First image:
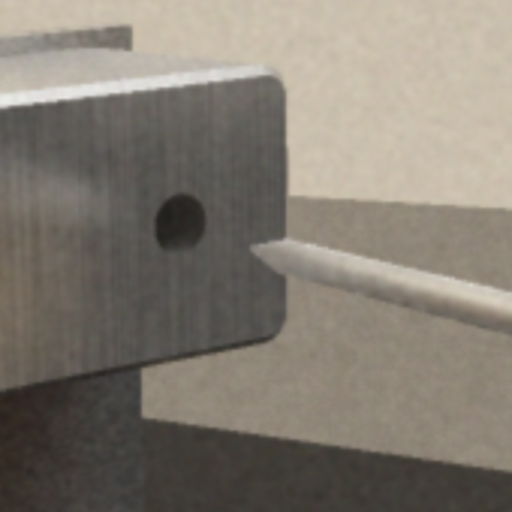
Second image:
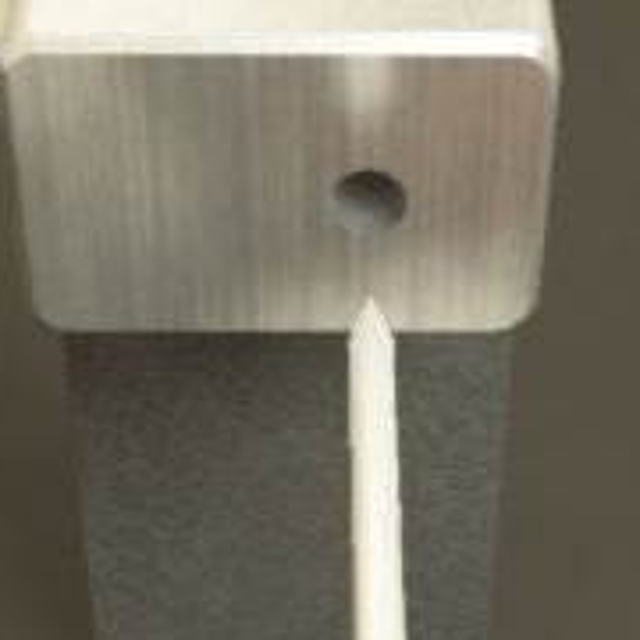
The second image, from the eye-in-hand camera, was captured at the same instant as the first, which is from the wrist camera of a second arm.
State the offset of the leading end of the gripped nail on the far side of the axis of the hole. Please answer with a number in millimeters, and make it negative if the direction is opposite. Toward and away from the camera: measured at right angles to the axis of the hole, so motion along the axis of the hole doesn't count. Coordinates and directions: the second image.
0.5

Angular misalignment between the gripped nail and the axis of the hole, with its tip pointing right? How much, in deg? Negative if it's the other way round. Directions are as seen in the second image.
0
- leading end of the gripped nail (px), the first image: (252, 248)
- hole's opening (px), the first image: (180, 224)
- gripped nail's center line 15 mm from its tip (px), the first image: (380, 281)
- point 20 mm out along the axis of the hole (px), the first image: (336, 262)
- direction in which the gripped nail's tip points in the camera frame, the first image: [-0.44, -0.16, 0.88]
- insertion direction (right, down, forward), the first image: [-0.44, -0.16, 0.88]
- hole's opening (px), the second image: (368, 202)
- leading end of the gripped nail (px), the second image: (369, 300)
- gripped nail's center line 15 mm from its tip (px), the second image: (374, 459)
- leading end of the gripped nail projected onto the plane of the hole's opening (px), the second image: (366, 208)
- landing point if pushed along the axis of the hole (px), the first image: (179, 230)

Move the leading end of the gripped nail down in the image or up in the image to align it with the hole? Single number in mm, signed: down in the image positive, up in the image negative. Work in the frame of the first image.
-0.5

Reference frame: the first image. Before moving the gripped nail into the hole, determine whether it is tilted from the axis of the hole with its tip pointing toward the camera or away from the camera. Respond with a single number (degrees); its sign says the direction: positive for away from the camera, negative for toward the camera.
0
